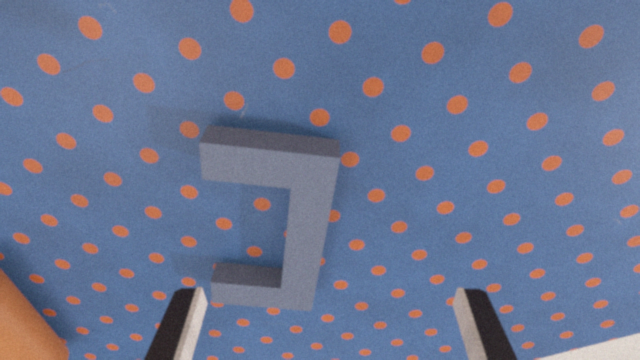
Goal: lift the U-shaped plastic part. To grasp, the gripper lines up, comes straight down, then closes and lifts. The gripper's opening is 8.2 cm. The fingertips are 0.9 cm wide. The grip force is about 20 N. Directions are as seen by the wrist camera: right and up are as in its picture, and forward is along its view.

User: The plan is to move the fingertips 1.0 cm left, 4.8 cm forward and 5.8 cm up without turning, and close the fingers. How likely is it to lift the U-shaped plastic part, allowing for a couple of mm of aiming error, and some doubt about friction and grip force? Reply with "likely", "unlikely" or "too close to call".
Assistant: unlikely

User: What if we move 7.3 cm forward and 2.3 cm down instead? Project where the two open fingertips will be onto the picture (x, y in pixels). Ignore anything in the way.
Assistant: (246, 297) and (405, 297)

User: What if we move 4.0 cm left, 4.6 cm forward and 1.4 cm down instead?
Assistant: (147, 296) and (329, 296)

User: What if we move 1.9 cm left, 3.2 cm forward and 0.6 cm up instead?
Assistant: (181, 256) and (380, 256)

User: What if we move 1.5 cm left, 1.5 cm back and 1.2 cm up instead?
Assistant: (140, 268) and (422, 268)

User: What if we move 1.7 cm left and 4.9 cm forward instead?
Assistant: (198, 263) and (378, 263)

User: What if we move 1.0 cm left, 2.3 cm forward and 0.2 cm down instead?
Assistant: (198, 282) and (408, 282)
